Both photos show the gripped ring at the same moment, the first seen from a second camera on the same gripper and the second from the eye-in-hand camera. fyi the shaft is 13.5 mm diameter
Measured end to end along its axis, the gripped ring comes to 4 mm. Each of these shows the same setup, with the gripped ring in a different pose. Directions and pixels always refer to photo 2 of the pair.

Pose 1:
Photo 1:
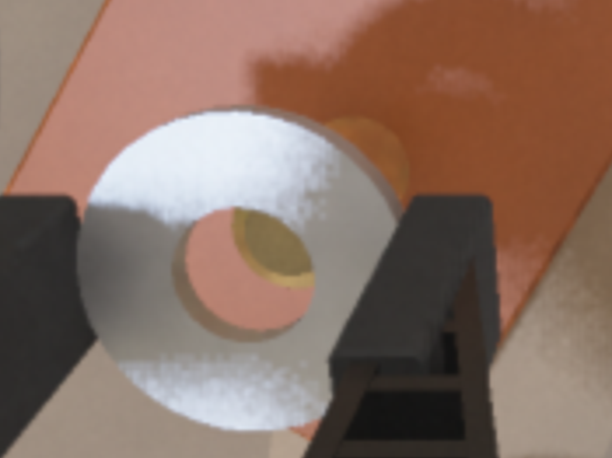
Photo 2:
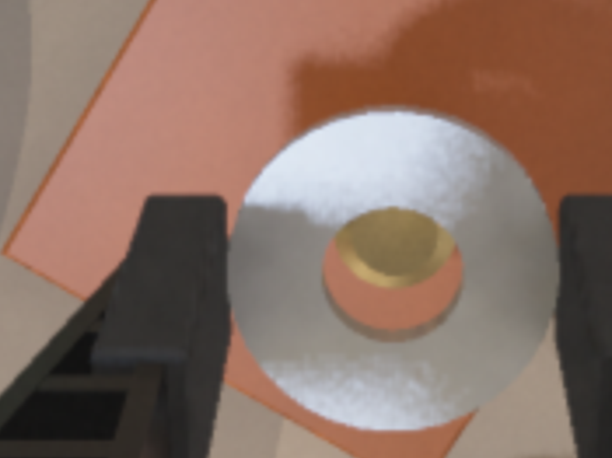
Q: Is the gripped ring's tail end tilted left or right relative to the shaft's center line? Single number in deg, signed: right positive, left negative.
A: 0
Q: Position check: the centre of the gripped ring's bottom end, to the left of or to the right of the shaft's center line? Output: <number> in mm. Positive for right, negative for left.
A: -0.2
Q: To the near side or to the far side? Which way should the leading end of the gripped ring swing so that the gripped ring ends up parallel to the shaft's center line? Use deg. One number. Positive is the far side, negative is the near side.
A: 0
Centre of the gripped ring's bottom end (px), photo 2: (393, 263)
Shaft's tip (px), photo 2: (394, 234)
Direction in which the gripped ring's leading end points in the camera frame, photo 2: [0.01, -0.25, 0.97]
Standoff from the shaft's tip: 10.8 mm

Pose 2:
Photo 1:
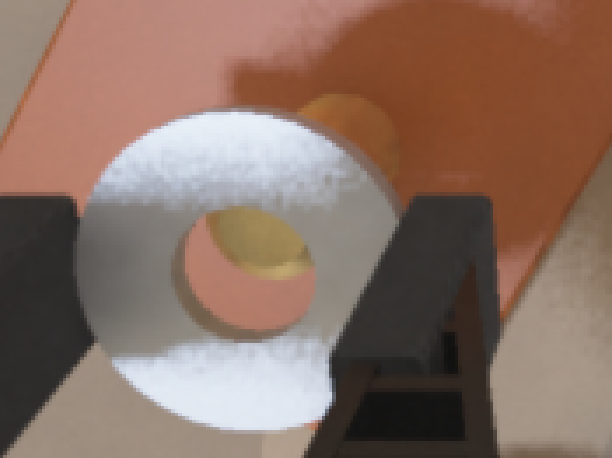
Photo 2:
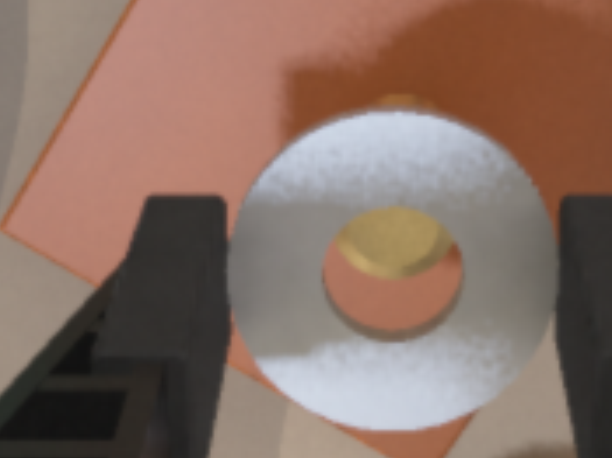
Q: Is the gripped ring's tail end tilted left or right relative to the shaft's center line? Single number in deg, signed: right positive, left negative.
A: 3
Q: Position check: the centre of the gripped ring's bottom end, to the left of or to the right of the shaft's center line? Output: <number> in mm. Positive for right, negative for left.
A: 0.4
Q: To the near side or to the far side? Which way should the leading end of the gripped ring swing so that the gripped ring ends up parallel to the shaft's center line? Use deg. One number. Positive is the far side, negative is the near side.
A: -3
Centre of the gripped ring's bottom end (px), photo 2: (392, 263)
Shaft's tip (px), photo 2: (392, 224)
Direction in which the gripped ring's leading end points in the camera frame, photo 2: [-0.02, -0.25, 0.97]
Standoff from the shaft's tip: 3.6 mm

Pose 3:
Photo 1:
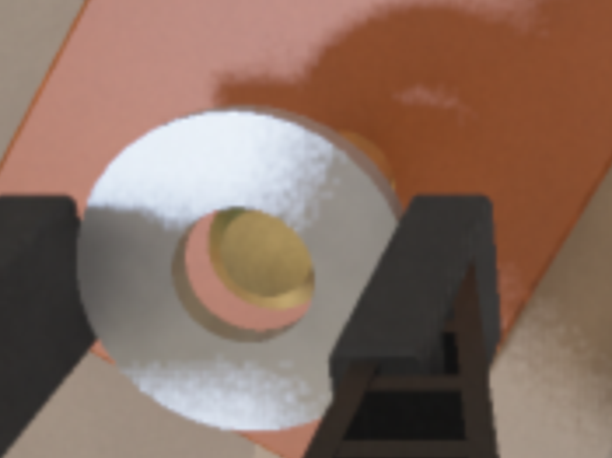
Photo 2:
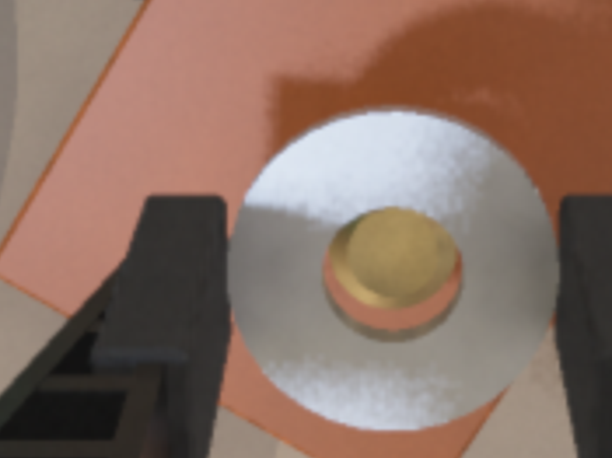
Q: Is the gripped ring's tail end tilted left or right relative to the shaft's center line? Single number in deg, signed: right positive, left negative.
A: 0
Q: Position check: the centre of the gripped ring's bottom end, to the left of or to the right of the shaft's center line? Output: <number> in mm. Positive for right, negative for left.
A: 0.0
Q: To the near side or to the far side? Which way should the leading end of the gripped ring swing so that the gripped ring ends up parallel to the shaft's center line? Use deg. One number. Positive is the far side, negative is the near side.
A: 0
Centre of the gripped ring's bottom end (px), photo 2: (392, 263)
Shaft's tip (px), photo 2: (392, 253)
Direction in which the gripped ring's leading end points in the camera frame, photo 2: [0.00, -0.24, 0.97]
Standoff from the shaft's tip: 3.6 mm

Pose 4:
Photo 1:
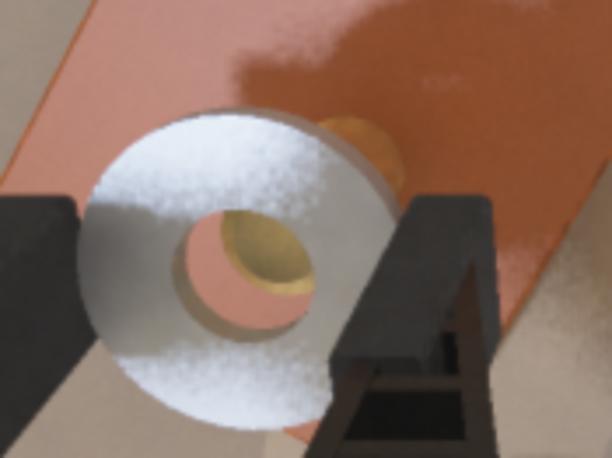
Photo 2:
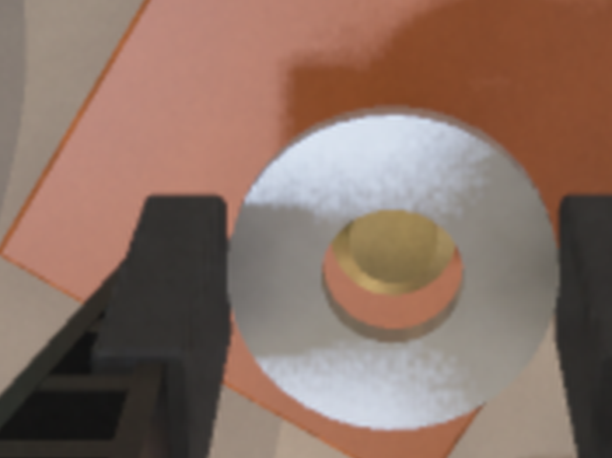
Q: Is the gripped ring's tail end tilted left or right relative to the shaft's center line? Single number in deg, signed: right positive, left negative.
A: 0
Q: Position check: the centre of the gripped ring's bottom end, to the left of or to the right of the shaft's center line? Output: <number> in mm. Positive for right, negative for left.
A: 0.0
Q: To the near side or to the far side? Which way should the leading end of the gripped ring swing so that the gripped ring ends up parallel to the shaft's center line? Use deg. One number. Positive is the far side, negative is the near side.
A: 1
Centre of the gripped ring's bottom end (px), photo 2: (393, 263)
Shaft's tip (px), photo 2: (393, 241)
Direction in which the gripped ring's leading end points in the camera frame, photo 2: [0.01, -0.29, 0.96]
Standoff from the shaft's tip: 7.6 mm

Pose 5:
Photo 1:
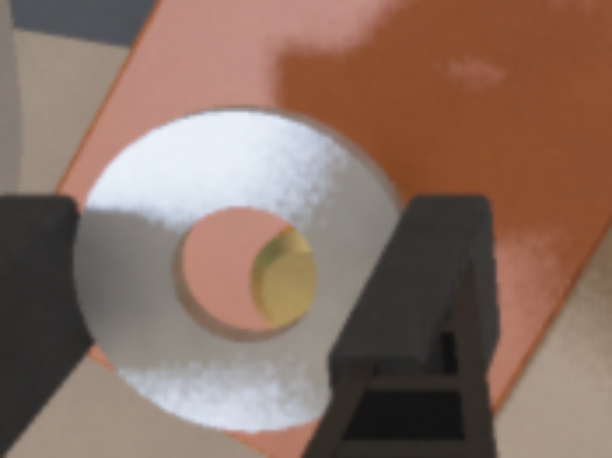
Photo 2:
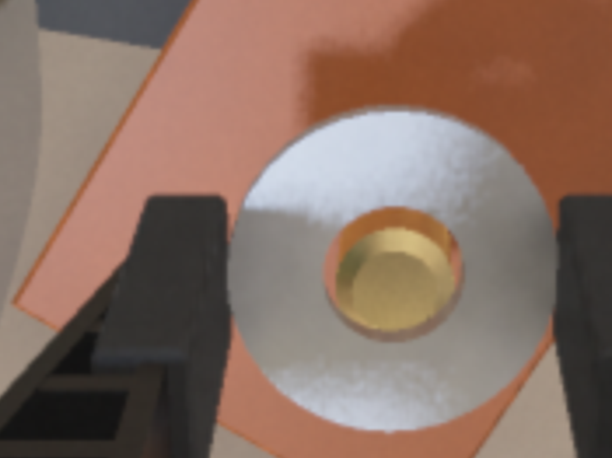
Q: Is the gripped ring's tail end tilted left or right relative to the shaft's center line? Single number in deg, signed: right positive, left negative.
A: 4
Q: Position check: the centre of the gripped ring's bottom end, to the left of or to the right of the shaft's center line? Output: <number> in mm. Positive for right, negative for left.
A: -0.3
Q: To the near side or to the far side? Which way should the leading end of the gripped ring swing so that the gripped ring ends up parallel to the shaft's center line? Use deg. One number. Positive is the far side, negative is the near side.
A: 0
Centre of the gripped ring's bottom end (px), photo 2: (391, 263)
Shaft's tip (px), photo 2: (394, 291)
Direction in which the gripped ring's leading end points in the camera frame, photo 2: [-0.07, -0.24, 0.97]
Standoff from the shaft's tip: 15.2 mm
